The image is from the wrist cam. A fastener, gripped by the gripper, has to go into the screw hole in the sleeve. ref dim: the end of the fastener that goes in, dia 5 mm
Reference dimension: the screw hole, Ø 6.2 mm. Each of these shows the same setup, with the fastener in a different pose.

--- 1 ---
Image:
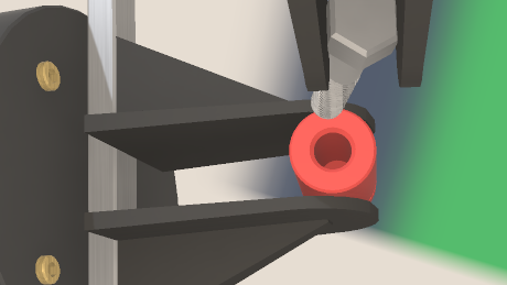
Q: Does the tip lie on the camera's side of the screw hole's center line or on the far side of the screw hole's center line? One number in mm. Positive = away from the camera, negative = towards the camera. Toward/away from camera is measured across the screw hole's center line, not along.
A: 2.5

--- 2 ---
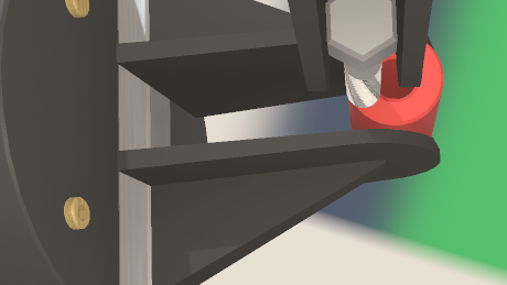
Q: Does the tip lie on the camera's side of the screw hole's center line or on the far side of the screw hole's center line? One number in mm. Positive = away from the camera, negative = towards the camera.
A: -2.4

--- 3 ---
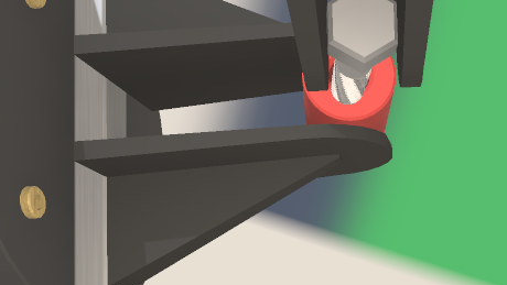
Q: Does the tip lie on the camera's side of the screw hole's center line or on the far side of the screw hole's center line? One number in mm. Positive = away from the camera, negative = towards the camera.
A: -3.7

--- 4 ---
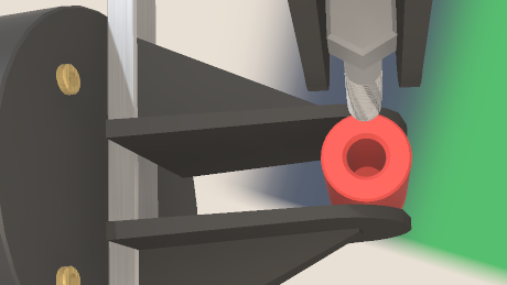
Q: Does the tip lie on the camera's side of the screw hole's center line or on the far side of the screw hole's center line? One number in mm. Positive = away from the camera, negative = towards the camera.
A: 4.9

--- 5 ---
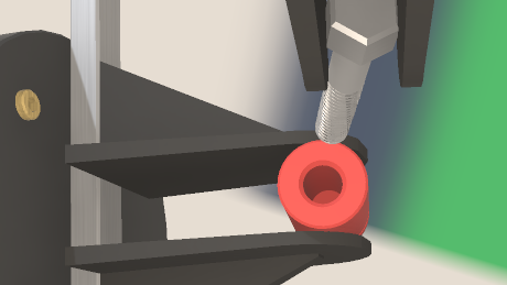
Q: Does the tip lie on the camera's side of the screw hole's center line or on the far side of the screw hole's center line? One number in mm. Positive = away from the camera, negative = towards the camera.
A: 4.9

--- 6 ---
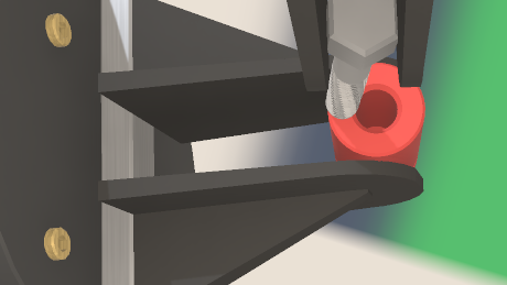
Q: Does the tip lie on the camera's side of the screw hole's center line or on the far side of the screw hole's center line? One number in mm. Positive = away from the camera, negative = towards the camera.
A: 0.9

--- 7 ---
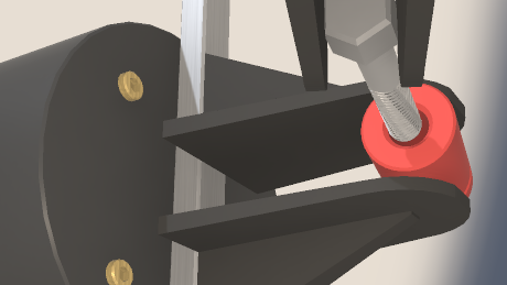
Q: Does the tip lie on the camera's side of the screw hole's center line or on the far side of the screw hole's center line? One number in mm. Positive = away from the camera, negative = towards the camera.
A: -1.3

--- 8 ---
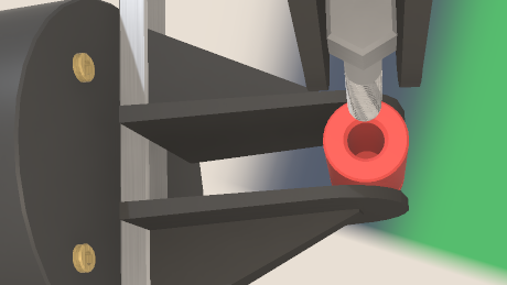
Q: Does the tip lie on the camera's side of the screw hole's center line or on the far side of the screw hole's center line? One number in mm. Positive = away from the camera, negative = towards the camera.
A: 0.0
